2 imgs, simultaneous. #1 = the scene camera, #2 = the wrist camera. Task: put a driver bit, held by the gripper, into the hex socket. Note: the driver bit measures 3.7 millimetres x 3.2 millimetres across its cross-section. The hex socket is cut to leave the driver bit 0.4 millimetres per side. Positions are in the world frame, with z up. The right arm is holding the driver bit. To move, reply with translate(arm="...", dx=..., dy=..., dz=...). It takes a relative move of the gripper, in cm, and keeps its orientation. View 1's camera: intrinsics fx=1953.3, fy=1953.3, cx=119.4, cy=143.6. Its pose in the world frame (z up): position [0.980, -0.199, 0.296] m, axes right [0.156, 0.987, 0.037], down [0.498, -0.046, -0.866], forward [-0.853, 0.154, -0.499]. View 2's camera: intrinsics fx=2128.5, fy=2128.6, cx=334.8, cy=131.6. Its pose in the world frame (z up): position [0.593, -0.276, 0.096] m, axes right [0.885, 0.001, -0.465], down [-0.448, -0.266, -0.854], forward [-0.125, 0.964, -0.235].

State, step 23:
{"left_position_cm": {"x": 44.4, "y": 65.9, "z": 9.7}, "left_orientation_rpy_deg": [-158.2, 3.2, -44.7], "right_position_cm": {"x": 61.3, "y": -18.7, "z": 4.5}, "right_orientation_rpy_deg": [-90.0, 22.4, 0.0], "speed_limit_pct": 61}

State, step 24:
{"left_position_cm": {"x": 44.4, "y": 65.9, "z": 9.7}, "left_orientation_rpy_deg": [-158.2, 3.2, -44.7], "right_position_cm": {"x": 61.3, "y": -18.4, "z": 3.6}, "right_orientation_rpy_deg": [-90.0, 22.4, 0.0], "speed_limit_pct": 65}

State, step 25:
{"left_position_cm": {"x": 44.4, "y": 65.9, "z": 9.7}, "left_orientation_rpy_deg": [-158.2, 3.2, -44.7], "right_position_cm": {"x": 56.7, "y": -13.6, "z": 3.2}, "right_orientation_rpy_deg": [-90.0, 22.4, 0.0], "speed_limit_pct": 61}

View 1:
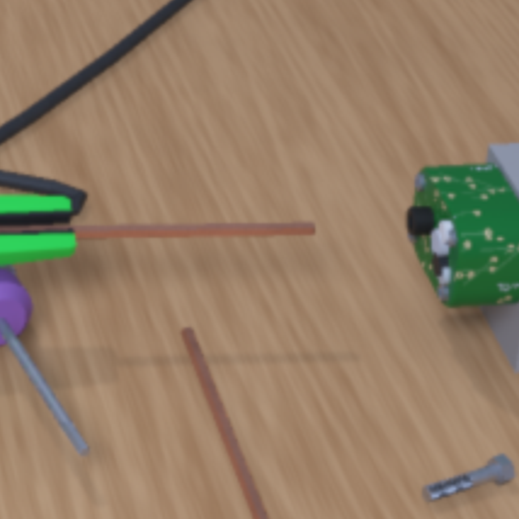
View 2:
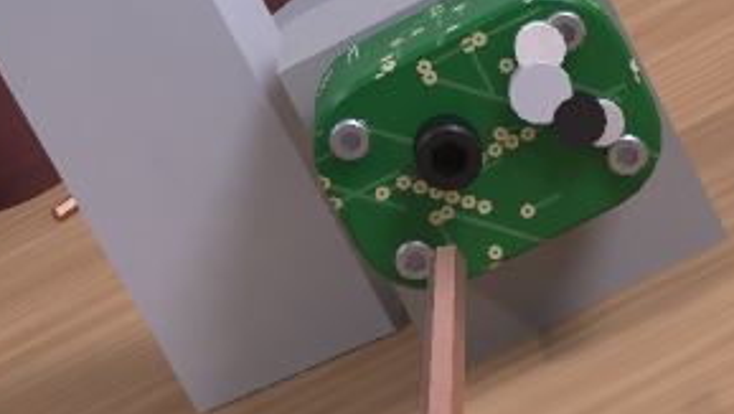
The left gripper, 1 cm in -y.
translate(arm="left", dx=0.0, dy=-1.0, dz=0.0)
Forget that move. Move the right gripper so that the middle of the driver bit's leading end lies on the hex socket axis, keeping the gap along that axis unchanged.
translate(arm="right", dx=0.3, dy=0.0, dz=0.2)
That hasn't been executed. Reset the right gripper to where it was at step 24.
translate(arm="right", dx=4.6, dy=-4.8, dz=0.4)
